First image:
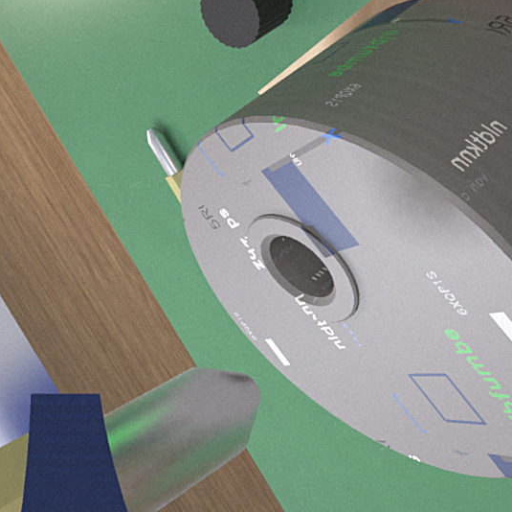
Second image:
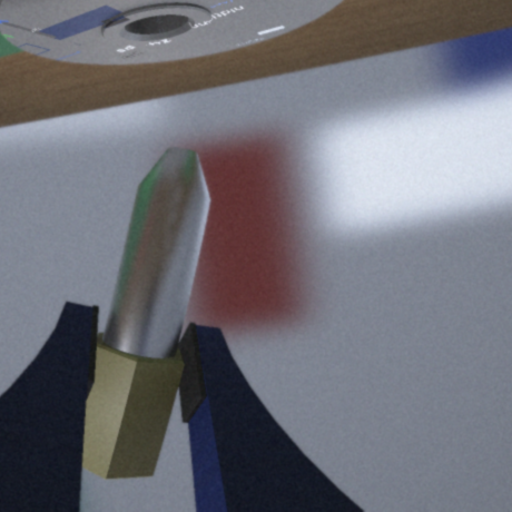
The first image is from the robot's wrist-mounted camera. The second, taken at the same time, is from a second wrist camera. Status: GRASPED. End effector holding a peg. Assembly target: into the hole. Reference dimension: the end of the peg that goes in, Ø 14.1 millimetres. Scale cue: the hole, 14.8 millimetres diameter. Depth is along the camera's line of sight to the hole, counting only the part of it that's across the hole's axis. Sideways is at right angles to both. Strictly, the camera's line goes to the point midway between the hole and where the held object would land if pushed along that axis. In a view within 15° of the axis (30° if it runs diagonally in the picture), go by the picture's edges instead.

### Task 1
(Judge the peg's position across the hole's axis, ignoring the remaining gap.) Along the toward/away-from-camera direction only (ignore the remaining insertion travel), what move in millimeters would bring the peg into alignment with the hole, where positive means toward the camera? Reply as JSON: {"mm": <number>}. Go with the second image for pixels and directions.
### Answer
{"mm": -11.1}
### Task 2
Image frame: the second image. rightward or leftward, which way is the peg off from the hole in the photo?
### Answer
rightward
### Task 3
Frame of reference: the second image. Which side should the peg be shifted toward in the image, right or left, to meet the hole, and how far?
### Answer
Left, 1.6 mm
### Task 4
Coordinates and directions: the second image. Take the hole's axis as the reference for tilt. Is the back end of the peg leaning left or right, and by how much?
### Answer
Left, 19°
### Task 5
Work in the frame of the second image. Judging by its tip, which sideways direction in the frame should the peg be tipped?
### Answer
Left
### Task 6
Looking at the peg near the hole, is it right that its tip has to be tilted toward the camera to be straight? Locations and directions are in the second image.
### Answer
Yes
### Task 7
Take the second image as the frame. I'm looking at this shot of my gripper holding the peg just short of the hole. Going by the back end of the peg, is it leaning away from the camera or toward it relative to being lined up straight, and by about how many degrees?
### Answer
Toward the camera, 7°
